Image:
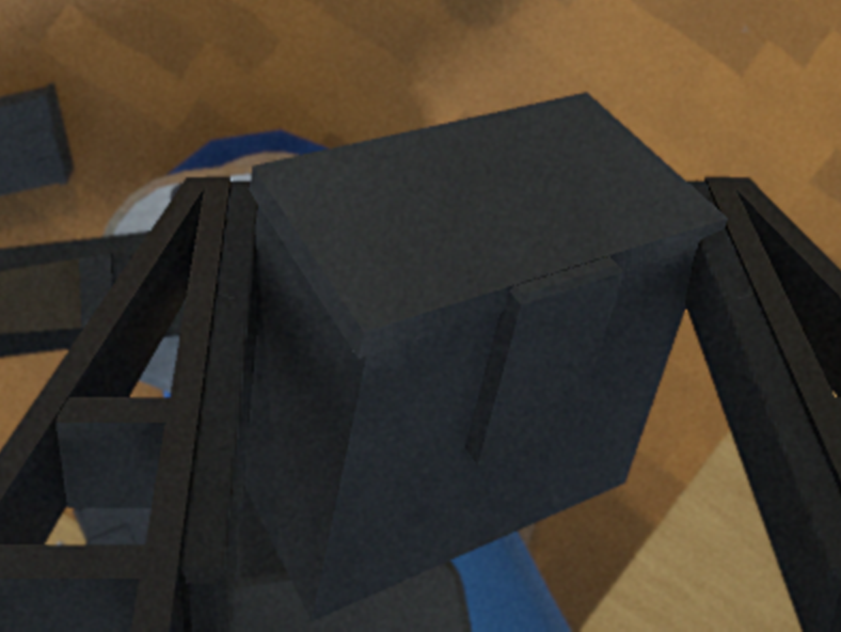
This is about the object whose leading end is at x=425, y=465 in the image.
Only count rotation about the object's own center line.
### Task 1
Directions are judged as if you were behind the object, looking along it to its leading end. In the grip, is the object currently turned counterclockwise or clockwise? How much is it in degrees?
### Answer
28 deg counterclockwise
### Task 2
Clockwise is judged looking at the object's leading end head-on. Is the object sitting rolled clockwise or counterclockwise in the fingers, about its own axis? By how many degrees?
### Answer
28 deg clockwise
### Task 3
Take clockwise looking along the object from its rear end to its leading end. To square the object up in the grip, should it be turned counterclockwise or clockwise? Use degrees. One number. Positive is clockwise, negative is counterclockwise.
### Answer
28
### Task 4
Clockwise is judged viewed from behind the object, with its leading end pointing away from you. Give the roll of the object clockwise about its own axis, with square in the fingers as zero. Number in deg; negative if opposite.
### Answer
-28
